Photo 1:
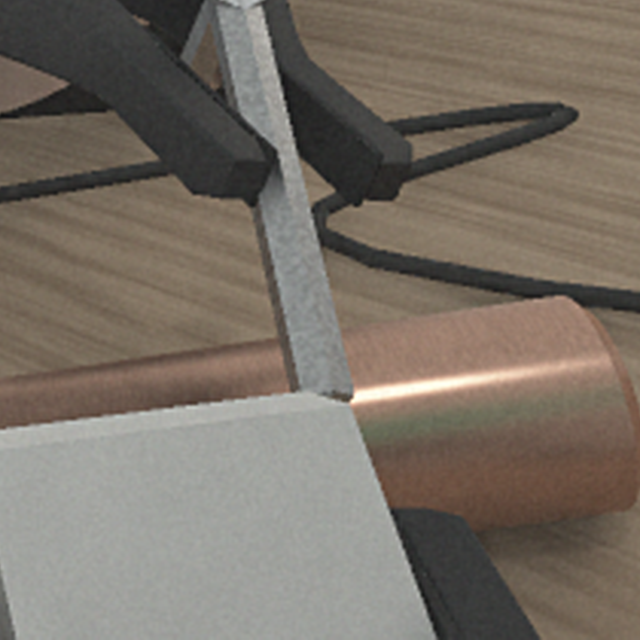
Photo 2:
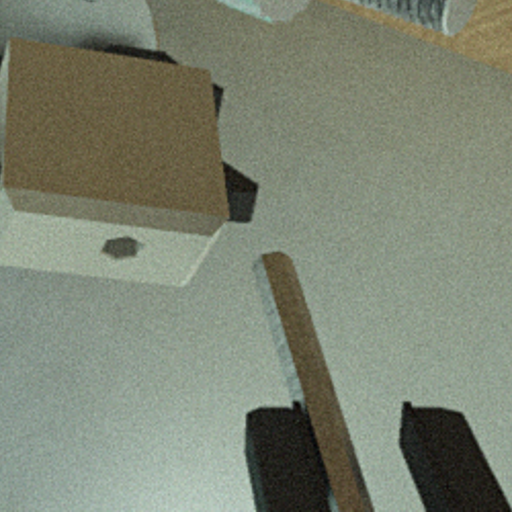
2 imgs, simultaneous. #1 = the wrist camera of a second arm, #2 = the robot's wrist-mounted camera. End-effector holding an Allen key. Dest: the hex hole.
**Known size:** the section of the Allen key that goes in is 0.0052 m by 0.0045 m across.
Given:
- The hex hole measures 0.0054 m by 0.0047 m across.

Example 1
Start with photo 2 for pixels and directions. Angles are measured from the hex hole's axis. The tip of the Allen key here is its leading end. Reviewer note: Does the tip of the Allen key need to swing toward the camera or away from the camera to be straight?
The tip needs to swing 3° away from the camera.
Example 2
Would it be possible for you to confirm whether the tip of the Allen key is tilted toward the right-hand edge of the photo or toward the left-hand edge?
It is tilted toward the left-hand edge.
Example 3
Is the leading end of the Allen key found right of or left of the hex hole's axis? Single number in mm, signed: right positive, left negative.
18.6
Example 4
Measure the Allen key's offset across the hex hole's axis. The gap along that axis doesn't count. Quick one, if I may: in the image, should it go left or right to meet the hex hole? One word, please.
left
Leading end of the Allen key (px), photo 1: (325, 404)
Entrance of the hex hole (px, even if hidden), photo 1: (150, 437)
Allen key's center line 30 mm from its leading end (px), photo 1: (254, 94)
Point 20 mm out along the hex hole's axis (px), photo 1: (82, 204)
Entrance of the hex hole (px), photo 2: (121, 248)
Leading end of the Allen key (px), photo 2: (270, 260)
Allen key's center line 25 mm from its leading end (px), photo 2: (333, 460)
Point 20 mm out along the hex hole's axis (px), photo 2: (129, 401)
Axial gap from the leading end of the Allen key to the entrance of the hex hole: 2.2 mm
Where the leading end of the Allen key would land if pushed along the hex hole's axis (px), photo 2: (268, 245)
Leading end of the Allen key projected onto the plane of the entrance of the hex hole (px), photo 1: (334, 430)
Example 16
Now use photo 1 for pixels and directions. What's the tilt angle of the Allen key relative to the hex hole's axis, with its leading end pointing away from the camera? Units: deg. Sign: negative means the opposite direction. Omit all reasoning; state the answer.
-4
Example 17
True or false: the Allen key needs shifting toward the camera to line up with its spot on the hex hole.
True
